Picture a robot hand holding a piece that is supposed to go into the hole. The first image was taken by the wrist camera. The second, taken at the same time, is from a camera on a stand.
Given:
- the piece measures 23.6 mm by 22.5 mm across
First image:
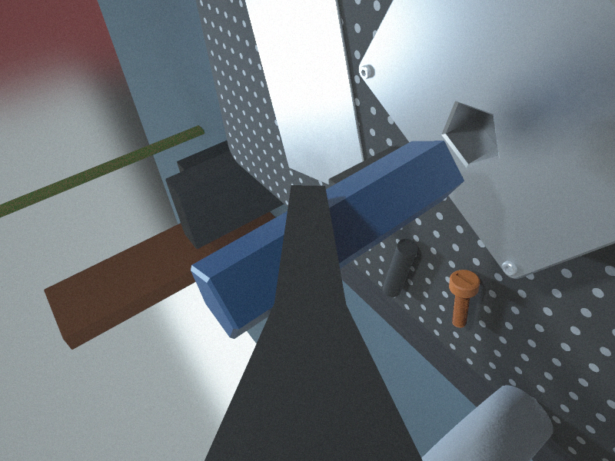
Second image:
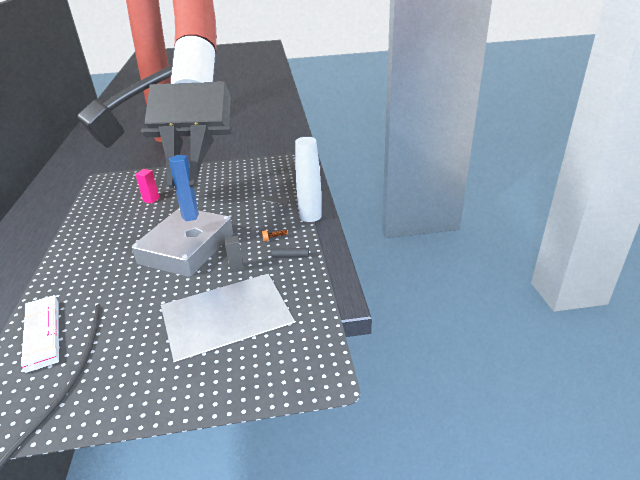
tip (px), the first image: [436, 167]
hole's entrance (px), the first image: [470, 135]
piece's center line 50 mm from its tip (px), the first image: [323, 236]
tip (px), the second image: [190, 217]
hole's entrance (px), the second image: [192, 232]
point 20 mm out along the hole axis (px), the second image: [189, 220]
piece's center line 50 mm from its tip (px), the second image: [183, 184]
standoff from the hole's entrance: 22.1 mm
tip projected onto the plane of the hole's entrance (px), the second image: [193, 231]
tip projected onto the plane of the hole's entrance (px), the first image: [478, 143]

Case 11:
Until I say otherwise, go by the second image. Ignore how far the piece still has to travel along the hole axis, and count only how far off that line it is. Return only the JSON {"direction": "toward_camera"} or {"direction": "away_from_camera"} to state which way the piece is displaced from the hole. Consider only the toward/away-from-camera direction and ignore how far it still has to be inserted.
{"direction": "away_from_camera"}

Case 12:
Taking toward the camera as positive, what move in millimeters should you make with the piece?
3.7 mm

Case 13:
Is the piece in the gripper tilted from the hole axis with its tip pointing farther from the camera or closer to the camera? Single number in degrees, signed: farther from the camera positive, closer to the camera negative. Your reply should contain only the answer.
-1

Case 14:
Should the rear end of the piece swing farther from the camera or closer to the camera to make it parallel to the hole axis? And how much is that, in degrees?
closer, 1°

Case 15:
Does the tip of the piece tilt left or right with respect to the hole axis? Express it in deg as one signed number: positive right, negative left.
-1

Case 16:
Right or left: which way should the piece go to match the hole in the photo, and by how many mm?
Left, 1.9 mm

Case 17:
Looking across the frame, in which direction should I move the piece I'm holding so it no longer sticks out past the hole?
To the left.

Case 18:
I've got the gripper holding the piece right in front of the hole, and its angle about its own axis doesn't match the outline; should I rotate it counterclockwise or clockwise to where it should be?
Rotate it 21° clockwise.

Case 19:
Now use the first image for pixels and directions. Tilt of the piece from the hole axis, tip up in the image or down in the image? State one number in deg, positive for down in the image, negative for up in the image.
-1
